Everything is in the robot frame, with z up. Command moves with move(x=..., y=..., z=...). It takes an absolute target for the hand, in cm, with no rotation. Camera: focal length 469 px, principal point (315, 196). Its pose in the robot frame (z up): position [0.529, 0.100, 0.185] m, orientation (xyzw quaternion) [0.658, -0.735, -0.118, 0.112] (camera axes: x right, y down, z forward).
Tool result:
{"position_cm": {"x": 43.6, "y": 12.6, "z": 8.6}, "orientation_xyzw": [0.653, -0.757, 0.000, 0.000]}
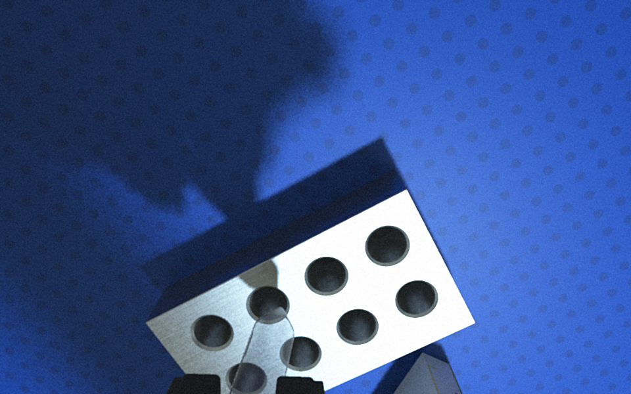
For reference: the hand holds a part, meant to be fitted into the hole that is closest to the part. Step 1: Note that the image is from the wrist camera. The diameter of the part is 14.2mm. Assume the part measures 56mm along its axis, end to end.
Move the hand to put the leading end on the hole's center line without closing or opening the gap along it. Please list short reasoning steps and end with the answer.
Now at {"x": 43.6, "y": 12.6, "z": 8.6}
Move by {"x": -0.3, "y": 0.6, "z": 0.0}
x: 43.6 - 0.3 = 43.3
y: 12.6 + 0.6 = 13.2
z: 8.6 + 0.0 = 8.6
So: move(x=43.3, y=13.2, z=8.6)
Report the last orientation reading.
[0.653, -0.757, 0.000, 0.000]
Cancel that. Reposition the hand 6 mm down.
move(x=43.6, y=12.6, z=8.0)
